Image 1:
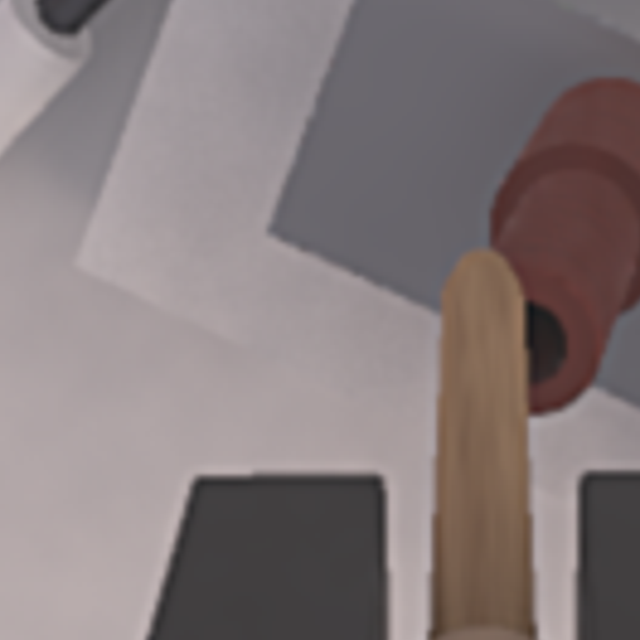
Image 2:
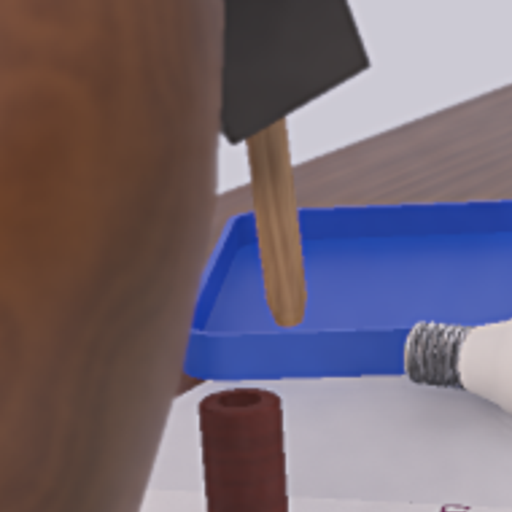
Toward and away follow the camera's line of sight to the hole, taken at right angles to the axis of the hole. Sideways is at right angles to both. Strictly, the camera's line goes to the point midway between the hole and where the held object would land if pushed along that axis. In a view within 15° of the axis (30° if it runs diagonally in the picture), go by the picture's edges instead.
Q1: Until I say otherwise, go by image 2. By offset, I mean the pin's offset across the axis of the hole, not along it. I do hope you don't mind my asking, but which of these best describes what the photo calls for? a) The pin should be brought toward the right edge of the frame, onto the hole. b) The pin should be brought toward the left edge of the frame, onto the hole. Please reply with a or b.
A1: b
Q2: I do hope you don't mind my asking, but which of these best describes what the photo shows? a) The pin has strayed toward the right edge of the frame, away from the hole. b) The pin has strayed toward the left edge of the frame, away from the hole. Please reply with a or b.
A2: a
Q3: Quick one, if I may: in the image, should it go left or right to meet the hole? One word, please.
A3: left
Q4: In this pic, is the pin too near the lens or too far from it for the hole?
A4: Too far
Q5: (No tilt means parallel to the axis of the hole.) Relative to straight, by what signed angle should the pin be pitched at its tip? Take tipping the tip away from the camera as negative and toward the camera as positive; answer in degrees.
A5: +14°
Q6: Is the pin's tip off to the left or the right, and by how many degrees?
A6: The right, 3°
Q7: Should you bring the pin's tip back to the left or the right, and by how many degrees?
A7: The left, 3°
